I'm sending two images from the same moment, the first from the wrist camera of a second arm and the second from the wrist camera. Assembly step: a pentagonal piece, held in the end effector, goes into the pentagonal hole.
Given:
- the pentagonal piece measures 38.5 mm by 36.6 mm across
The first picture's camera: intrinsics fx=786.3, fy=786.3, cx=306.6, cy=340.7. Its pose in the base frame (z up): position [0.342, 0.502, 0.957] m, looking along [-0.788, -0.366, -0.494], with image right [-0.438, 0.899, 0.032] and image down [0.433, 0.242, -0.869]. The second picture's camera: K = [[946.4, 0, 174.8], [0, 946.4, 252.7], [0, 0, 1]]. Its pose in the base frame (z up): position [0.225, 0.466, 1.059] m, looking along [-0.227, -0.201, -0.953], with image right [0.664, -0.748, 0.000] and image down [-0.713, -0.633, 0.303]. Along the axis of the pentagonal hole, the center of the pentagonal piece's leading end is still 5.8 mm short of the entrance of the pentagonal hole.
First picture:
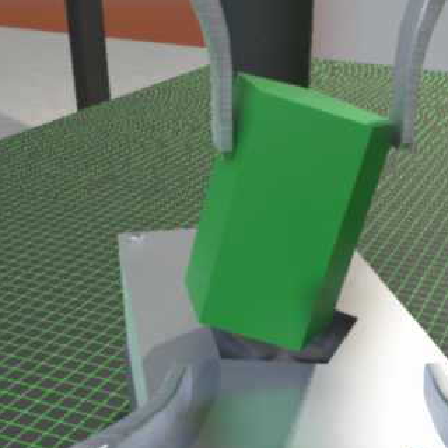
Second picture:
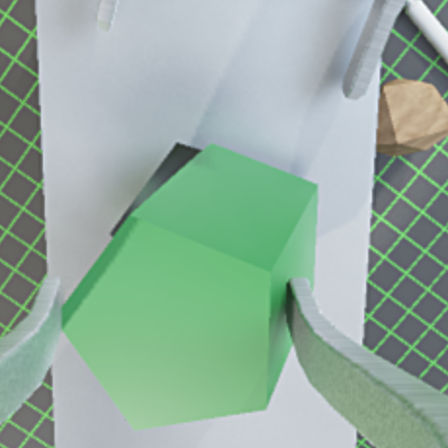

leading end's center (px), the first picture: (255,312)
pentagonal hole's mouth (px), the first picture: (279,326)
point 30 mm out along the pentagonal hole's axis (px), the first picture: (281,214)
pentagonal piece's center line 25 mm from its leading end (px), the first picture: (283,216)
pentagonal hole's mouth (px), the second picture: (206,233)
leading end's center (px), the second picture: (239,233)
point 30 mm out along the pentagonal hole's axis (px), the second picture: (211,278)
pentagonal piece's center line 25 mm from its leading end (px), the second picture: (210,273)
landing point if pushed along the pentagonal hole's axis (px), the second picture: (237,225)
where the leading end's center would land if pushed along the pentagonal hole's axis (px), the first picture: (255,332)
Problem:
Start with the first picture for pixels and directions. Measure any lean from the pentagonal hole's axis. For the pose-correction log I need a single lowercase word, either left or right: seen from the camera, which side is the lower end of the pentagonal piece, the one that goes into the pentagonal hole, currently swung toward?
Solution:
left
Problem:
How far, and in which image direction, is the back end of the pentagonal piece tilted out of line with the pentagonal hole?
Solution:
15.3° to the right
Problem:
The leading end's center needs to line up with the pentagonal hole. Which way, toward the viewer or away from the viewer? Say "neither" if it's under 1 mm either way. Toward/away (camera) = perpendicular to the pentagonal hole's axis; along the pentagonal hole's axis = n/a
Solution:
away
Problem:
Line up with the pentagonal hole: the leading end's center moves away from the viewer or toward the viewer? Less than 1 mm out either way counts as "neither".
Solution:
away
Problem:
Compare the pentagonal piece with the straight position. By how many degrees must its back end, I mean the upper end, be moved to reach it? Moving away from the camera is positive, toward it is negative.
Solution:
-5.7°
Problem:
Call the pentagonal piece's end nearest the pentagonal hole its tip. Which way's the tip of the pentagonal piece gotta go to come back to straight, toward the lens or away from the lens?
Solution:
Away
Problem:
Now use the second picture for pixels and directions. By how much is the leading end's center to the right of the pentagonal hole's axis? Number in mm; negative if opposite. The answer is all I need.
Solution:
7
